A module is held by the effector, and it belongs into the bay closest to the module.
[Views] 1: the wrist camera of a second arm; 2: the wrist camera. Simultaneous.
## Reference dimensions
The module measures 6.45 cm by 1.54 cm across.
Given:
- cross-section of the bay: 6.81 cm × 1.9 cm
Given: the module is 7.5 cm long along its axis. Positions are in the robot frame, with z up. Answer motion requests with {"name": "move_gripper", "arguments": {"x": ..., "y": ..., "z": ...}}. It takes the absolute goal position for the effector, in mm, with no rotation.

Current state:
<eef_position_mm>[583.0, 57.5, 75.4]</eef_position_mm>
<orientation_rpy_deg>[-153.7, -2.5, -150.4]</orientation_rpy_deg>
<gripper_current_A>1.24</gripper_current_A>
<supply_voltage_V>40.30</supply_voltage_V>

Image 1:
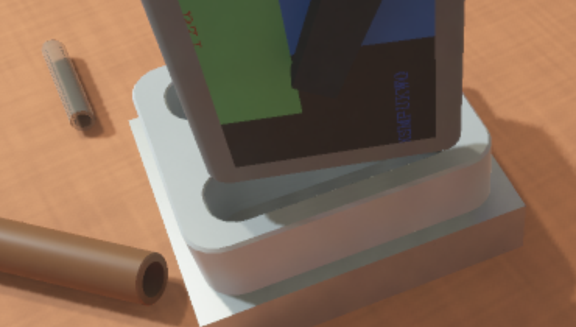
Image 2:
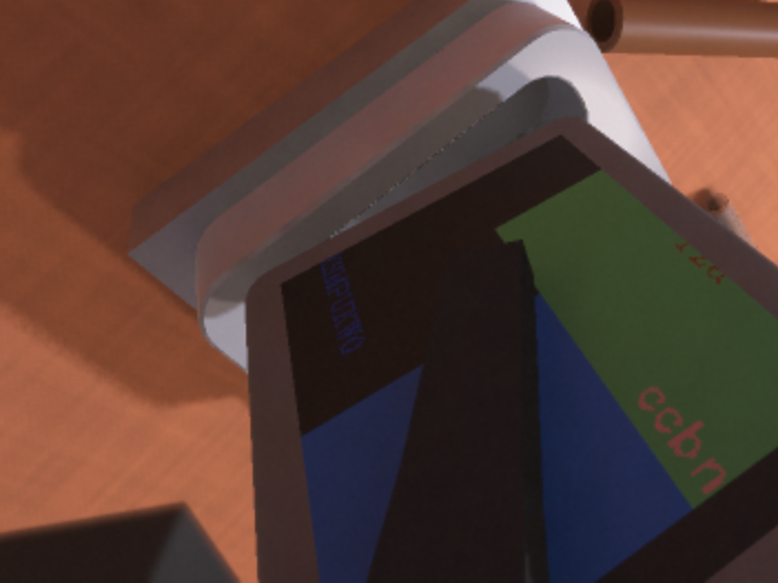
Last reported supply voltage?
40.30 V
